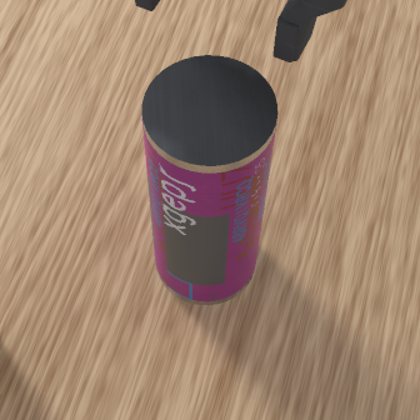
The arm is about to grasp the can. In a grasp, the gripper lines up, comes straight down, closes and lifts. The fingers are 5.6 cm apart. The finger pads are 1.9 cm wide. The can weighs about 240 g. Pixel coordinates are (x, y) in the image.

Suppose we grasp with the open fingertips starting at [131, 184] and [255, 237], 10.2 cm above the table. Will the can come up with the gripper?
No.
